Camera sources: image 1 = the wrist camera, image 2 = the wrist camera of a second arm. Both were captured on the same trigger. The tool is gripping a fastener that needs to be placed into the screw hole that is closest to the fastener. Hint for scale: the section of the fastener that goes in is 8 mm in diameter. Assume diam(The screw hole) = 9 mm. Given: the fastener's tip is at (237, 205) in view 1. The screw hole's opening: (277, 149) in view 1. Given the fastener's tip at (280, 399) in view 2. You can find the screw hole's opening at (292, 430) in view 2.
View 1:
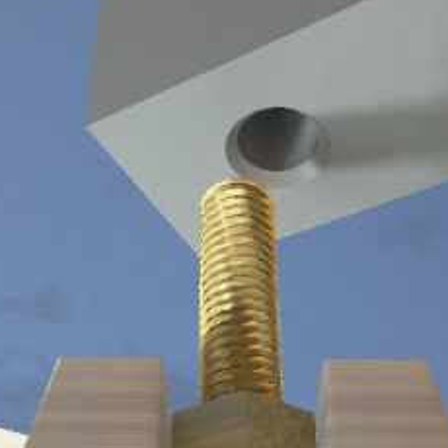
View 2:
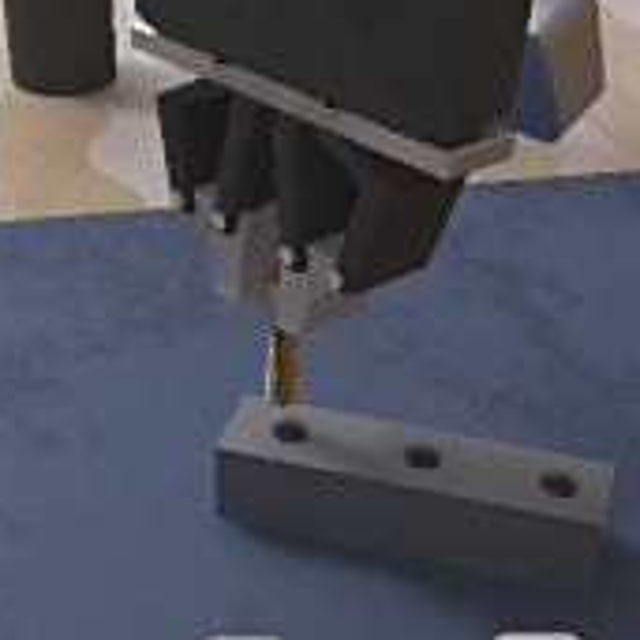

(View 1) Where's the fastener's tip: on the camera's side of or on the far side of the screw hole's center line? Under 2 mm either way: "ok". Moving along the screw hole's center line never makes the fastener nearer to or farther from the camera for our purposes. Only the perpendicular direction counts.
ok
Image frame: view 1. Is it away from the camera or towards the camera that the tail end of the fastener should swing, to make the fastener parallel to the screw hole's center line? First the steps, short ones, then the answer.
Tip at (237, 205)
20 mm back along its center line: (240, 361)
If it were straight, that would be at (235, 367)
The difference has a component of 6.0 px towards the camera
At about 5.67 px/mm, that's 6.0 / 5.67 = 1.1 mm
Its tail end leans asin(1.1 / 20) = 3° that way, so its tip points away from the camera
=> Away
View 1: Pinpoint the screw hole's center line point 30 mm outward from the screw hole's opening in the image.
(281, 387)
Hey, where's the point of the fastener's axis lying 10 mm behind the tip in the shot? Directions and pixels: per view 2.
(283, 366)
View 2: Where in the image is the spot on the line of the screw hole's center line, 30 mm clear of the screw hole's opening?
(294, 332)
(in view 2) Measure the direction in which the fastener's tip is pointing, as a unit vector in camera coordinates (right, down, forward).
[-0.07, 0.79, 0.61]
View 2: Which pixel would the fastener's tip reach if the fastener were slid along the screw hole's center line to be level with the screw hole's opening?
(280, 423)
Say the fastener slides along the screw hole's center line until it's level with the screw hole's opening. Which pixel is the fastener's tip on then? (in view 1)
(237, 149)
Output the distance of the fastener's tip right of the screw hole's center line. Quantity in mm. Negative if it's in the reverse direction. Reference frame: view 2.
-3.2
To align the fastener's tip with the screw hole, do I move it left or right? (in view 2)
Right
